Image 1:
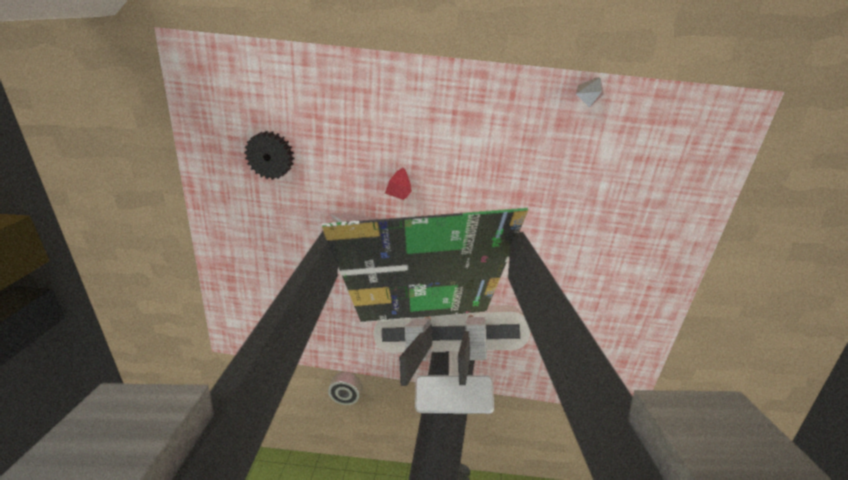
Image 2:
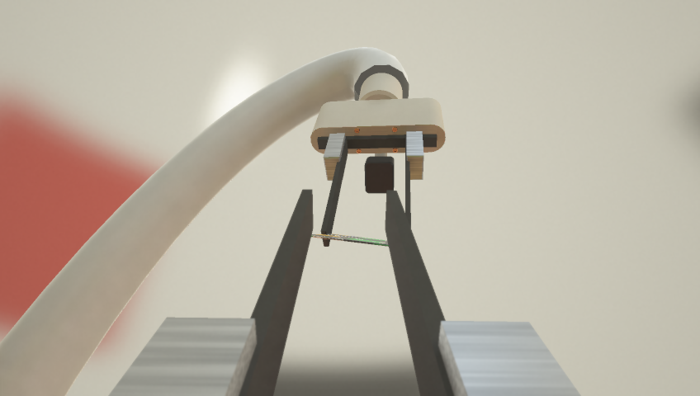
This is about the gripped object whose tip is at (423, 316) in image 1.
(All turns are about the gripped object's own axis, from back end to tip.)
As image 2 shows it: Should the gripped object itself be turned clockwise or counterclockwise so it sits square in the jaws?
counterclockwise

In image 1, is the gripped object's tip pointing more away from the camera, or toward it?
away

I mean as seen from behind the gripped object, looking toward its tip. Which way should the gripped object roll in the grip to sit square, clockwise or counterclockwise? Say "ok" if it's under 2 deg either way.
clockwise

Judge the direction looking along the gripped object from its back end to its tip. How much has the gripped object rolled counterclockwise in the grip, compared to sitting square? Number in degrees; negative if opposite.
+6

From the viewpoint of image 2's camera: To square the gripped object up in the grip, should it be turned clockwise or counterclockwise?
counterclockwise
